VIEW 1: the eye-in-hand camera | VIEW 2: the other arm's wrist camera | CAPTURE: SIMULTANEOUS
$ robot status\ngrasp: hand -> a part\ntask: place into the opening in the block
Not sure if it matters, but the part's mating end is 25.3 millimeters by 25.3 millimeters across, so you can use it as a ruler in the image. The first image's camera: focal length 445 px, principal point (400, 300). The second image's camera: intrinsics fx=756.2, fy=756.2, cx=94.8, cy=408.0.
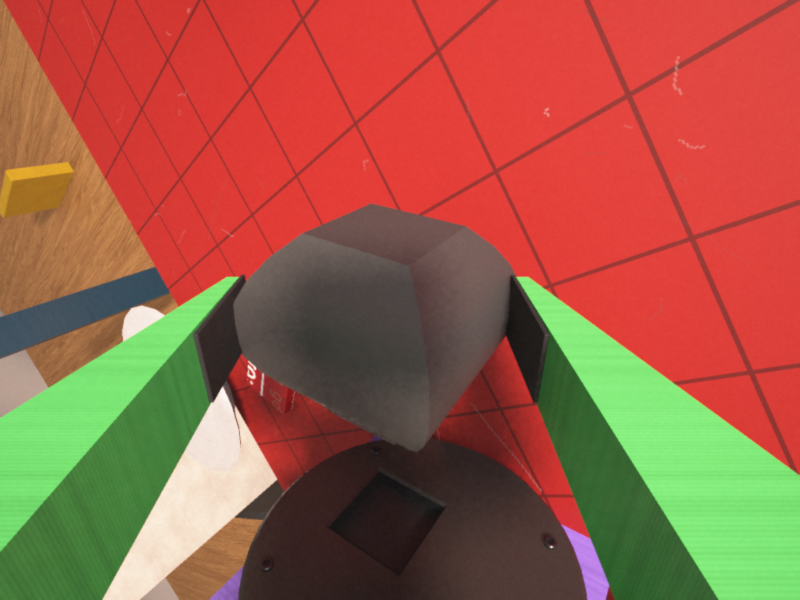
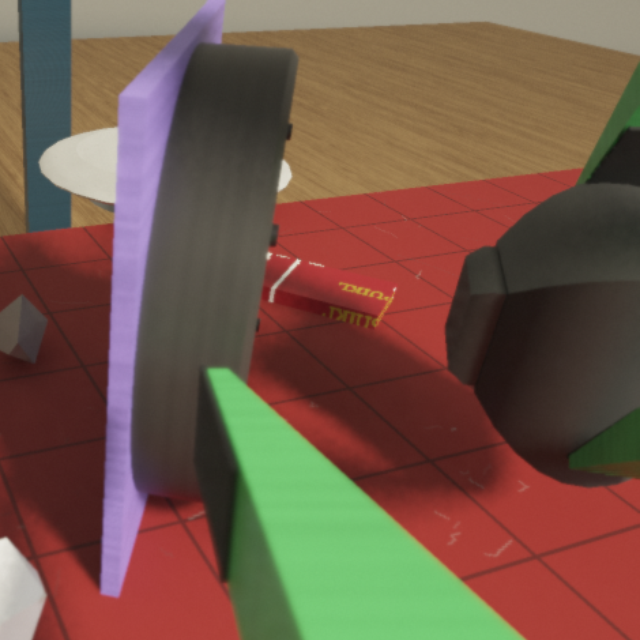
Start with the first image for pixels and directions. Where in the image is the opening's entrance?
(387, 514)
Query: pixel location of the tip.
(382, 406)
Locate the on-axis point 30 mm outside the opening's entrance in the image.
(386, 449)
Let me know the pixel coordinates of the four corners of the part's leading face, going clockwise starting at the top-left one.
(332, 413), (374, 374), (430, 399), (393, 444)
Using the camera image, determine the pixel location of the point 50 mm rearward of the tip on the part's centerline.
(386, 249)
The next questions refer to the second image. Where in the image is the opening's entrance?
(260, 291)
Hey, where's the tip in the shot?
(456, 312)
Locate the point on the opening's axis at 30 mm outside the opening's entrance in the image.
(380, 306)
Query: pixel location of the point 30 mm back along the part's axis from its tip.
(592, 329)
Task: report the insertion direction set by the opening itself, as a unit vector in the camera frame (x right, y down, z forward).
[-0.97, -0.16, 0.19]
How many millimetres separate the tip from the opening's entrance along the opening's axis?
48.0 mm
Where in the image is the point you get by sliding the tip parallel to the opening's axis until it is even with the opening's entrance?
(261, 287)
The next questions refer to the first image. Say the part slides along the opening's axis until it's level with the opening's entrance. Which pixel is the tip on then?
(385, 516)
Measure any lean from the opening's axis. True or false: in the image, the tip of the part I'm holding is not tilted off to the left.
False
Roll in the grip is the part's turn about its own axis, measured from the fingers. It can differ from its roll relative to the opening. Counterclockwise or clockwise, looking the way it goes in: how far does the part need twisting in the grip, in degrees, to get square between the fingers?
counterclockwise, 32 degrees
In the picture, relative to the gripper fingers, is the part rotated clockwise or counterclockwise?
It's rotated clockwise.
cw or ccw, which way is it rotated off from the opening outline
ccw
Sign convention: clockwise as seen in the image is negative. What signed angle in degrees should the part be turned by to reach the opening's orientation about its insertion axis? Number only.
-2
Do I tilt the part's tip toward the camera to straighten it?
Yes.
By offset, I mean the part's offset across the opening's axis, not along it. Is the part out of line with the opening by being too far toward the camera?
Yes
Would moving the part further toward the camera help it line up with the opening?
No
